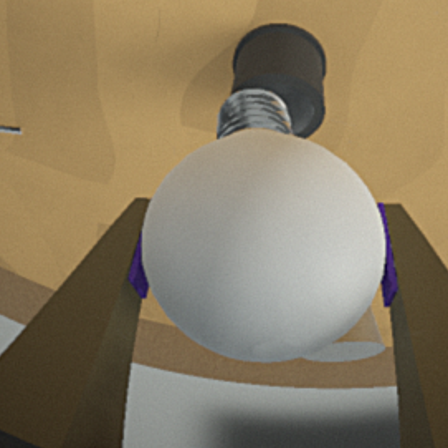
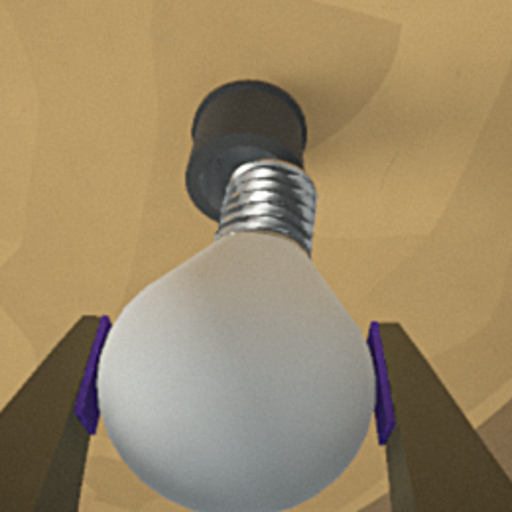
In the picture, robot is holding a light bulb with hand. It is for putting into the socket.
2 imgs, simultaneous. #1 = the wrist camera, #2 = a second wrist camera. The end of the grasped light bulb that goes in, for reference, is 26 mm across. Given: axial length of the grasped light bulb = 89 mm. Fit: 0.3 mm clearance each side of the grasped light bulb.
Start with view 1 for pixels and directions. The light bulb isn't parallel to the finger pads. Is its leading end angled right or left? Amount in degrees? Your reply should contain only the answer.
Left, 7°

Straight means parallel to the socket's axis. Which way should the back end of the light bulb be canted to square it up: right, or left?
It should be canted left.

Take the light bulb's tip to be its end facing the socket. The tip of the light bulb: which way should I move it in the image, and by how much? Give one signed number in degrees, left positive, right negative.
-6°

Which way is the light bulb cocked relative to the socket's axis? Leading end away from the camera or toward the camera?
Away

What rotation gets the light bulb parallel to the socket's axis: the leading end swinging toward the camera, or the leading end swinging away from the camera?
Toward

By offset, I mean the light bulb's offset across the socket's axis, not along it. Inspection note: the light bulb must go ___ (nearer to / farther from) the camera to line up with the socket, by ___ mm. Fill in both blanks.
Nearer to, 1 mm

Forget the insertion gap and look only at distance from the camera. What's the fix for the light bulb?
Move it toward the camera.
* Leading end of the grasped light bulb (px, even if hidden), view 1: (253, 117)
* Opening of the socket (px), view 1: (276, 112)
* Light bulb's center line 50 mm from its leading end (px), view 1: (260, 219)
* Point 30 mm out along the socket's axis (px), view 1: (273, 176)
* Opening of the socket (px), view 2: (244, 184)
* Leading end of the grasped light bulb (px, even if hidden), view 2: (273, 189)
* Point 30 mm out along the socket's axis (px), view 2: (238, 257)
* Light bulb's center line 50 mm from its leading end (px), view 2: (244, 348)
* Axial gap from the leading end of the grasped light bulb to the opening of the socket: 3 mm
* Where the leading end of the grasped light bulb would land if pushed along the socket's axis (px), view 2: (273, 183)
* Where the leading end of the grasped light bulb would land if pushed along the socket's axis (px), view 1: (253, 112)

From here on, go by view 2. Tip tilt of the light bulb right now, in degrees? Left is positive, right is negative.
-7°

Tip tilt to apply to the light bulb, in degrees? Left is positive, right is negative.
+7°

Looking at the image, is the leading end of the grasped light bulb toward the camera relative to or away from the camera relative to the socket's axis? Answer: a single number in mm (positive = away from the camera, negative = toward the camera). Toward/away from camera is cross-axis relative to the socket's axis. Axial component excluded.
-1
